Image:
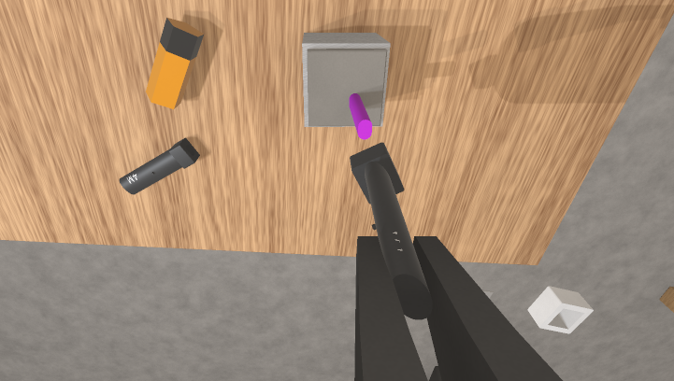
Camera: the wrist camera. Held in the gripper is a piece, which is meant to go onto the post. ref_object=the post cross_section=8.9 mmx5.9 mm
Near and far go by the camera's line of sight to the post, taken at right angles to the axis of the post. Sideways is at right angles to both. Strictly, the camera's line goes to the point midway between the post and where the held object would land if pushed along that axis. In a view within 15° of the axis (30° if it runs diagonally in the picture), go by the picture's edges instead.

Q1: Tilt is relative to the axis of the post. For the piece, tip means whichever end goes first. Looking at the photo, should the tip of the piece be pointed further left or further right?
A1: It should be pointed further left.
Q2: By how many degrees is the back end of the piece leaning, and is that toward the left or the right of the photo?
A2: 2°, toward the left.
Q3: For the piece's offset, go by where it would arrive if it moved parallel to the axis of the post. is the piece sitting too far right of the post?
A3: no
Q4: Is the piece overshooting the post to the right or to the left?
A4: left
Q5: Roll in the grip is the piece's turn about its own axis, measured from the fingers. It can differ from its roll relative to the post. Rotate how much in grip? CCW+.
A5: -27°
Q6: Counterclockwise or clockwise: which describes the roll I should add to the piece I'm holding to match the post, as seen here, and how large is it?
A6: Clockwise, 27°.
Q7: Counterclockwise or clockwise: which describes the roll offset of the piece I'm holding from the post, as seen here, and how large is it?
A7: Counterclockwise, 27°.
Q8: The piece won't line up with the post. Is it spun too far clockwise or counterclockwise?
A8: It's spun 27° too far counterclockwise.
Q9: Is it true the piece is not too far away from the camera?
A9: No
